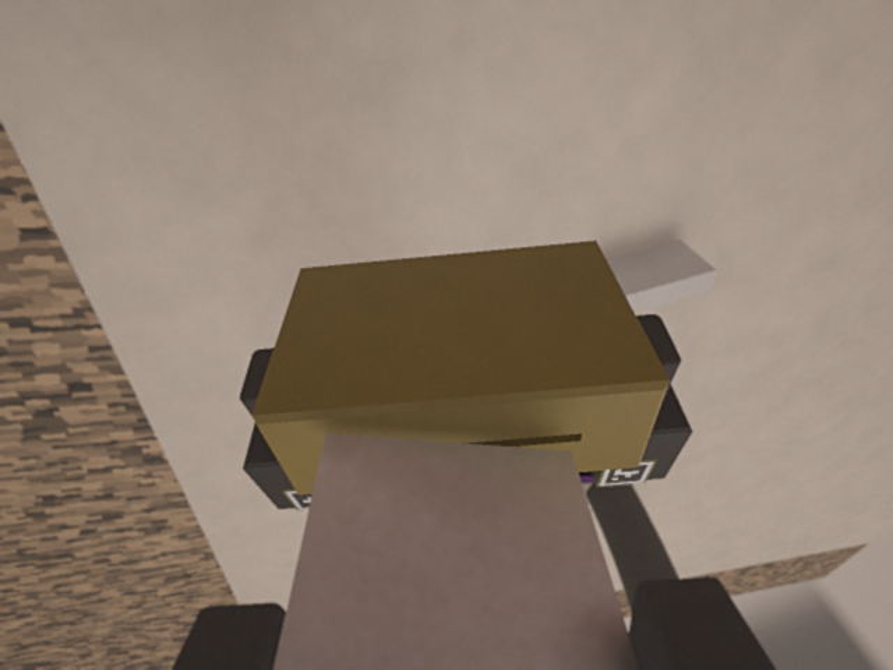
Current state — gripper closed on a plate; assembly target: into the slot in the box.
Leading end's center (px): x=451, y=445
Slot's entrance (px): x=462, y=447
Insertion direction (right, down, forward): [-0.04, -0.67, 0.74]
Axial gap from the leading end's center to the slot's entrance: 0.25 cm
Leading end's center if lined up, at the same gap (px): x=462, y=456
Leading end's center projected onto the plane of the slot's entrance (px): x=451, y=436
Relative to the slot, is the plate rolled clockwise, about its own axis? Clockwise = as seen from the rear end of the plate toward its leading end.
Yes
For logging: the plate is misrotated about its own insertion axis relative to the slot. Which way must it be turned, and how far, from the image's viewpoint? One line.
counterclockwise 13.8 degrees
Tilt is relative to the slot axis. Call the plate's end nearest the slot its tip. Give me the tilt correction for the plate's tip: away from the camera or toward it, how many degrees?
Toward the camera, 5.4°
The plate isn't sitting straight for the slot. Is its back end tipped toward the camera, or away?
Toward
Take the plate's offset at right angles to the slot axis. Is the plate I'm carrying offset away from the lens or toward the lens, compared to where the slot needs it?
It's offset toward the lens.
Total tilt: 5.4 degrees
